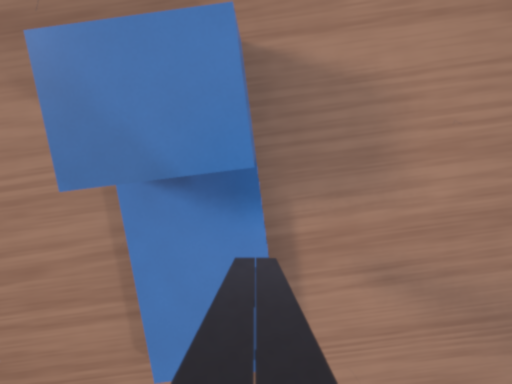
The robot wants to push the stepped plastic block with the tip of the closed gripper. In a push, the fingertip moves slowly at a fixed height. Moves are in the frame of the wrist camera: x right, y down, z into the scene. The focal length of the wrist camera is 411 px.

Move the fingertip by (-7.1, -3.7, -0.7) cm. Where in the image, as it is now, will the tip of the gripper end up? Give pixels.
(12, 144)

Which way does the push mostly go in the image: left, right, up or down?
left

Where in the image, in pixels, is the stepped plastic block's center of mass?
(180, 165)

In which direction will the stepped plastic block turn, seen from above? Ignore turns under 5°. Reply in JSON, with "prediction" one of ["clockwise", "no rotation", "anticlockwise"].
{"prediction": "clockwise"}

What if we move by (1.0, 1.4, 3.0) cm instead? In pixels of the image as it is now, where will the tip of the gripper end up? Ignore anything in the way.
(282, 290)

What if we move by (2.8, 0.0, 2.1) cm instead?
(334, 257)

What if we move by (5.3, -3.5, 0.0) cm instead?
(427, 156)

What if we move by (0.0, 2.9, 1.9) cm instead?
(255, 339)

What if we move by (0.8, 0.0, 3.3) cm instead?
(275, 252)

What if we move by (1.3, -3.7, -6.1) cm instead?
(336, 110)

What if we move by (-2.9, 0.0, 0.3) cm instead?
(163, 265)
